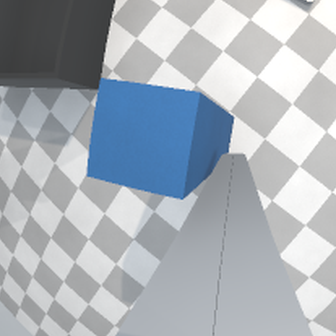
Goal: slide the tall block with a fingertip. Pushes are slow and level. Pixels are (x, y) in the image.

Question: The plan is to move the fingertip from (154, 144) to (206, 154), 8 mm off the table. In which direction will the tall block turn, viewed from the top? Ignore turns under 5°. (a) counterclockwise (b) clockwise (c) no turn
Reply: a
